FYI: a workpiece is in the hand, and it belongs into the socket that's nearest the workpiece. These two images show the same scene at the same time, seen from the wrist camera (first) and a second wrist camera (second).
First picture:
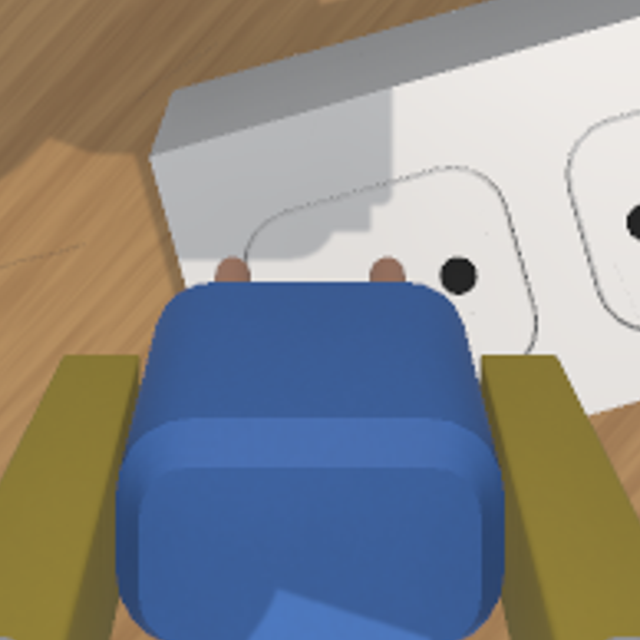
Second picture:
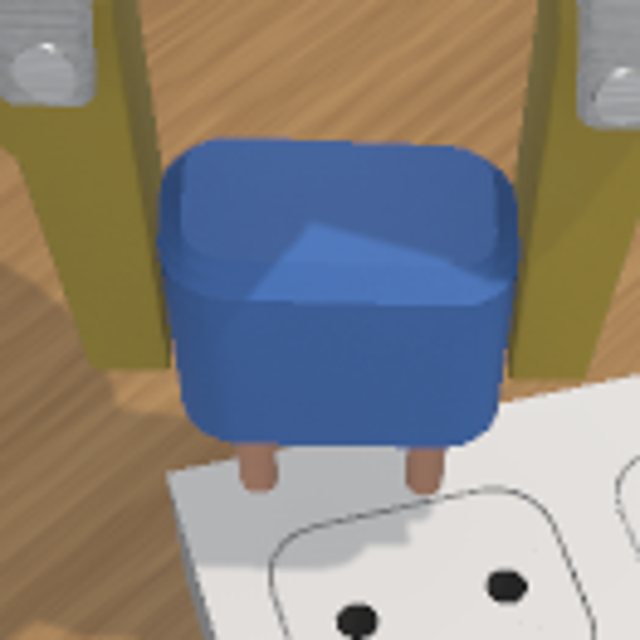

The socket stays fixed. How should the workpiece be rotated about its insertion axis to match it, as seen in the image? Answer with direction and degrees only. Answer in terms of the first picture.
counterclockwise 16 degrees
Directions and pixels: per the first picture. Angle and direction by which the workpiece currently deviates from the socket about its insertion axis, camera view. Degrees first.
16° clockwise
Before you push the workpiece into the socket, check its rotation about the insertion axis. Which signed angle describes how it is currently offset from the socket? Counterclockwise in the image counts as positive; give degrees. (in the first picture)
-16°
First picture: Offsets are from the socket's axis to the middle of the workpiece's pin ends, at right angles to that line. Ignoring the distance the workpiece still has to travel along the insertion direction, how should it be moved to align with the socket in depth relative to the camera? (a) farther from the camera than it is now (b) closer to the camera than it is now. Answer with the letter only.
a
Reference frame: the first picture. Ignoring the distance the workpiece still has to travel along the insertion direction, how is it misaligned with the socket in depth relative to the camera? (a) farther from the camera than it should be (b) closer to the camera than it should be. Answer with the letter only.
b
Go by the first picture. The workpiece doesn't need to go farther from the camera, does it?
Yes, it does.
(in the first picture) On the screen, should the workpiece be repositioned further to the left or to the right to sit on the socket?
It should be repositioned further to the right.
